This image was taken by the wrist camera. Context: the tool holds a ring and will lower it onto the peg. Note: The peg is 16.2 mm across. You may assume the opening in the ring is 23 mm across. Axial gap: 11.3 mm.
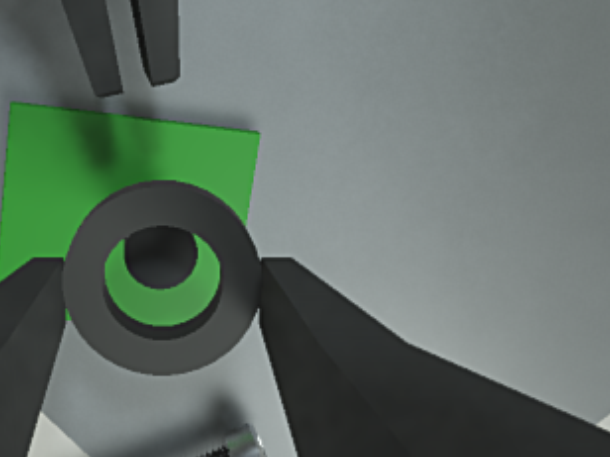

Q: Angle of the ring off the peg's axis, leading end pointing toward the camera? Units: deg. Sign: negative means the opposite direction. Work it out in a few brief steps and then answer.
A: Leading end at x=162, y=272
10 mm back along its center line: x=162, y=290
If it were straight, that would be at x=165, y=290
The difference has a component of 0.5 px toward the camera
At about 5.1 px/mm, that's 0.5 / 5.1 = 0.1 mm
Its back end leans asin(0.1 / 10) = 1° that way, so its leading end points away from the camera
=> -1
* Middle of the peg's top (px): x=161, y=254
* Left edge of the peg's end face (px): x=124, y=261
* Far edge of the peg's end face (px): x=167, y=288
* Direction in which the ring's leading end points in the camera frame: [0.00, -0.20, 0.98]
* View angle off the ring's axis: 20°
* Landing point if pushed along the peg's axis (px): x=159, y=254
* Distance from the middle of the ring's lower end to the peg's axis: 0.4 mm
